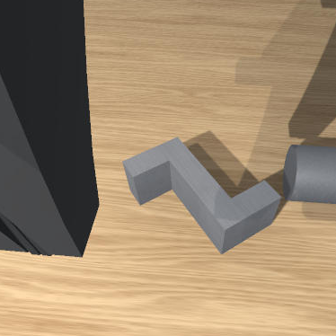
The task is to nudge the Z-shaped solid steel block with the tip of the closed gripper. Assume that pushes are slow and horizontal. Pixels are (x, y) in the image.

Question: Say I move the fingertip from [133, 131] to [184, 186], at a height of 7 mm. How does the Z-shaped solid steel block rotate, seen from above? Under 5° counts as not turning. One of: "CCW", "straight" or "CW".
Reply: straight
